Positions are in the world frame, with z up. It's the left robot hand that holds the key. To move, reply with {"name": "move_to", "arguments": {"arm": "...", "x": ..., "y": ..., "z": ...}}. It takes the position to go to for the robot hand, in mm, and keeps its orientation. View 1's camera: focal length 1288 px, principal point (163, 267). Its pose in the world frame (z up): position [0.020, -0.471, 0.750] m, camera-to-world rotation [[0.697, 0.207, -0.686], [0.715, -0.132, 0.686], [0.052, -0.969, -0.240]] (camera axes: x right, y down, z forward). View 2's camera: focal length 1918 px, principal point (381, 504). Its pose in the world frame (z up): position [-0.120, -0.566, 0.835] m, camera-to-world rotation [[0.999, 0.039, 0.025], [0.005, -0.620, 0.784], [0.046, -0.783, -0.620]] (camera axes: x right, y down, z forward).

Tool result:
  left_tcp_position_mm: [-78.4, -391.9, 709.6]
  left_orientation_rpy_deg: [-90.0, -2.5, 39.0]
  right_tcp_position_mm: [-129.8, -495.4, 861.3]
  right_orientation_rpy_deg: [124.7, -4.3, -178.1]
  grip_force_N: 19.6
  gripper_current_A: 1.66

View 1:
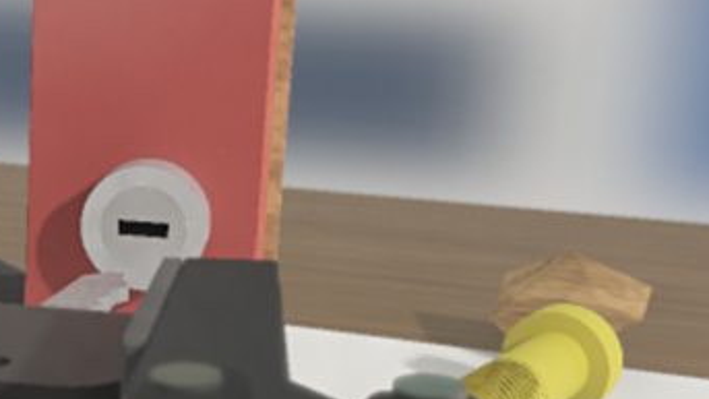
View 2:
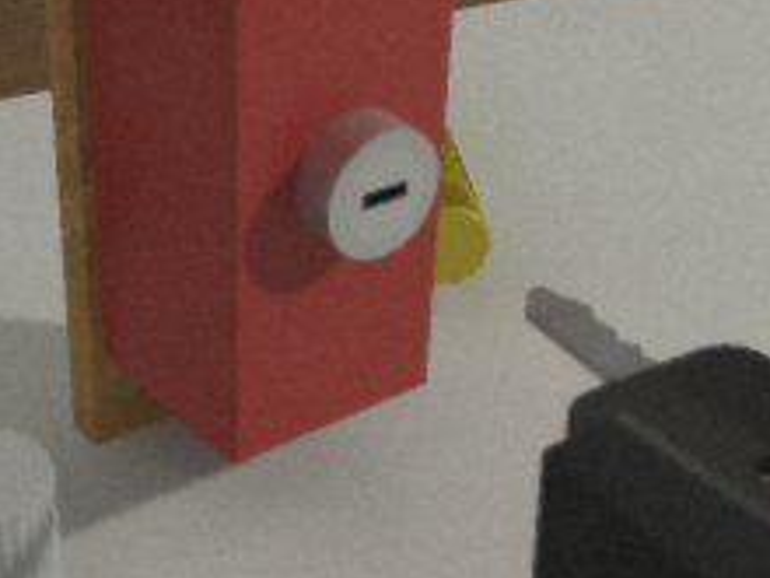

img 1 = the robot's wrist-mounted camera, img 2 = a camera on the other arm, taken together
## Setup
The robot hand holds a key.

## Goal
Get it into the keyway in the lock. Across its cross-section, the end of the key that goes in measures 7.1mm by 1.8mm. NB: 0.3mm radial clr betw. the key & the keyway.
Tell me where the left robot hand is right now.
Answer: [-78.4, -391.9, 709.6]
